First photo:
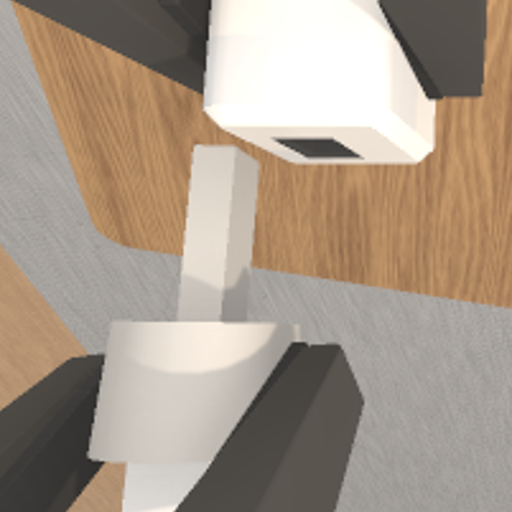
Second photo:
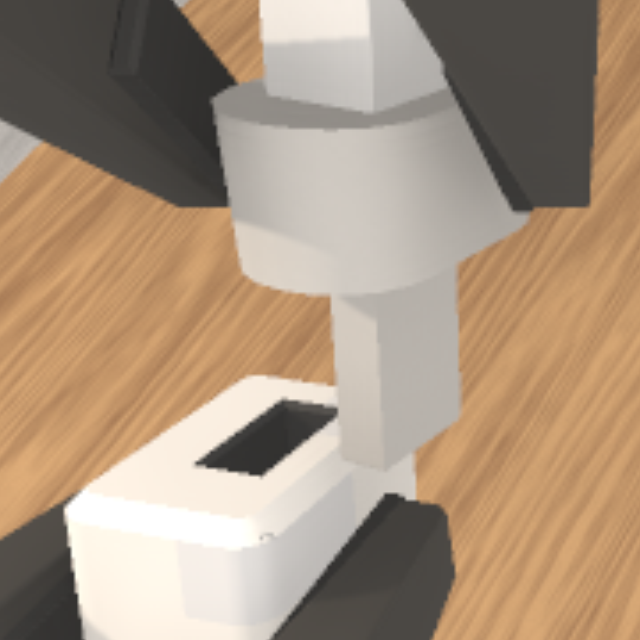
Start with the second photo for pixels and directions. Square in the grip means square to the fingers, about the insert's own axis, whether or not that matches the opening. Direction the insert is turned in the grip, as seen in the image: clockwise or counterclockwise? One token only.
clockwise
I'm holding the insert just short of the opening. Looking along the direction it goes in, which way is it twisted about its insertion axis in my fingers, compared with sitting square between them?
Clockwise
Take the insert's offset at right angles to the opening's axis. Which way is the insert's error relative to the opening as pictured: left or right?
Right
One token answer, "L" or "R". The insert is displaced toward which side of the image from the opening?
R
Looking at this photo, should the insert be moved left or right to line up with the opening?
It should be moved left.
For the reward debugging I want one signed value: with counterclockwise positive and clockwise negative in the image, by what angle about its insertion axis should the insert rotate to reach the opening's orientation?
7°
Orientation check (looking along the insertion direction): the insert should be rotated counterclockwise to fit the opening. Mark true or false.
True
